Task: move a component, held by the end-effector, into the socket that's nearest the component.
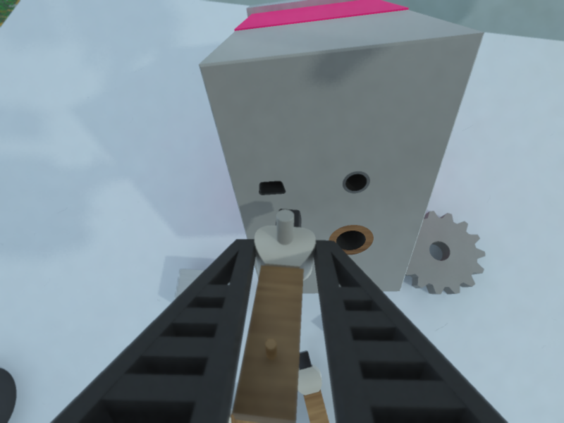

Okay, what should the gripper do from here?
Tilt the component's tail end 4 degrees to the right, pivoting on its leading end. Roll it 6 degrees anticlockwise, as seen from its tail end. Move the component 6 mm to the left and 3 mm toward the viewer. Then slide it straight in.
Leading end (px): (289,214)
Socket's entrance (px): (271,188)
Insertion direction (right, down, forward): [0.04, -0.66, 0.75]
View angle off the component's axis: 43 degrees
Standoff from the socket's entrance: 9 mm
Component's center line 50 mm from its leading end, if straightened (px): (285,394)
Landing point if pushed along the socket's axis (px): (289,197)
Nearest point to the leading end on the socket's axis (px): (269,205)
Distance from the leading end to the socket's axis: 7 mm
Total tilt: 4 degrees
